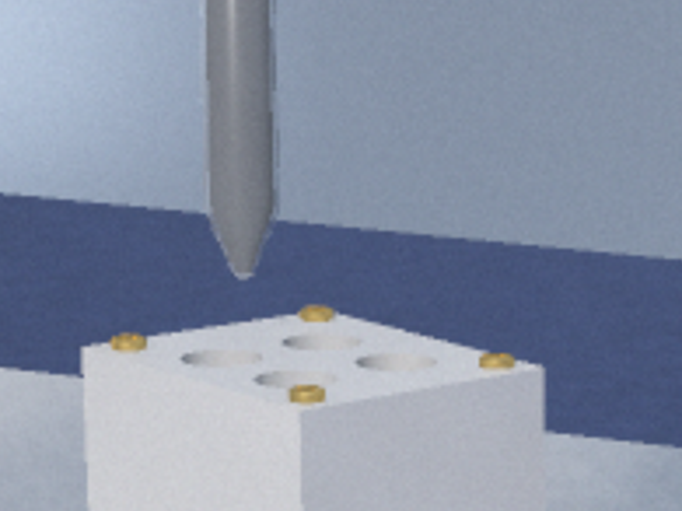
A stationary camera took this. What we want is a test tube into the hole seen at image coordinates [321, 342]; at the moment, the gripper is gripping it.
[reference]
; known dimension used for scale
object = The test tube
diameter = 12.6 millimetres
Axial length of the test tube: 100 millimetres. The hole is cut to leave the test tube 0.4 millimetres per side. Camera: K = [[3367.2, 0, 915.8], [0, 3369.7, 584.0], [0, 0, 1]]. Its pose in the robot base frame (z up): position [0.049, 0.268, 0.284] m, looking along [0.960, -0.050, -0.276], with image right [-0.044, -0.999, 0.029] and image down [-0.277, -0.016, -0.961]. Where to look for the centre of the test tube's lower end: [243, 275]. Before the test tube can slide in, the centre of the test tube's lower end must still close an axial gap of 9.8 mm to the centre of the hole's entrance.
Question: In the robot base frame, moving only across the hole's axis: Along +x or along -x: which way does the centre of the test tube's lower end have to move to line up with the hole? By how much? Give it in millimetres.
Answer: Can't tell exactly from this view: somewhere between 9.0 mm -x and 2.0 mm +x. I'd look again from closer, or from another side.
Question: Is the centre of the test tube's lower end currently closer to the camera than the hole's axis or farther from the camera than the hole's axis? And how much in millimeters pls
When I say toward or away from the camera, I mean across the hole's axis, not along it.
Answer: Can't tell exactly from this view: probably between 2.0 mm farther and 14.0 mm farther. A closer look or another angle would help.
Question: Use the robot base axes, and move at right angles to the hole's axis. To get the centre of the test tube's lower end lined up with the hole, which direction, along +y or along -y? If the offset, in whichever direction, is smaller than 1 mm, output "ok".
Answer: -y
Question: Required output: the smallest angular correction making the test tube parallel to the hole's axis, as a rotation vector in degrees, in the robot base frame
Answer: [3, -22, 0]
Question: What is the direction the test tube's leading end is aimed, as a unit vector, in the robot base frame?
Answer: [-0.37, -0.05, -0.93]
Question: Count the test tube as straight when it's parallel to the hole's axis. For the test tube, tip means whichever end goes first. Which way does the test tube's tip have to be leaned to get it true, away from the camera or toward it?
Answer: Away
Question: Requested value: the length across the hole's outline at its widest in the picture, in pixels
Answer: 80 px
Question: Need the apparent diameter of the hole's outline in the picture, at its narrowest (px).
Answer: 17 px
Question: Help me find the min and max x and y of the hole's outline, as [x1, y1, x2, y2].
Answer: [281, 333, 361, 350]
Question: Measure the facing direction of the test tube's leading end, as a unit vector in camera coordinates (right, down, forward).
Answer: [0.04, 0.99, -0.10]
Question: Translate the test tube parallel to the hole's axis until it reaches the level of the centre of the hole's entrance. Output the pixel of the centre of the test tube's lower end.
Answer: [244, 332]
